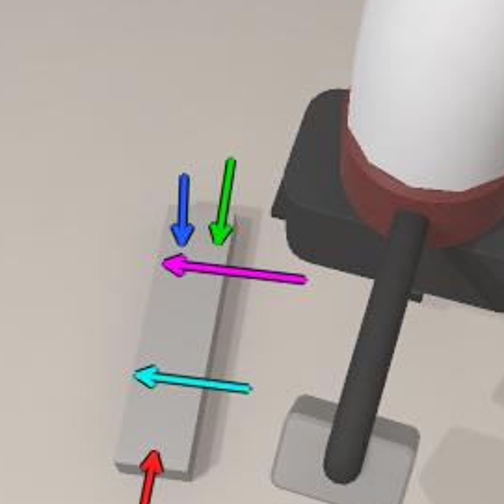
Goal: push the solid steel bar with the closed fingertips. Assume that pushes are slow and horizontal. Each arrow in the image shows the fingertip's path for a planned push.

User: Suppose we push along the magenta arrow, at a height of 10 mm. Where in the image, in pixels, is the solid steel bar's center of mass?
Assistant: [179, 338]

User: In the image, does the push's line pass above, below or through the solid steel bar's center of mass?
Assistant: Above it

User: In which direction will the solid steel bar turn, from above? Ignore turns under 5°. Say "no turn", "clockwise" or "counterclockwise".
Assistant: counterclockwise
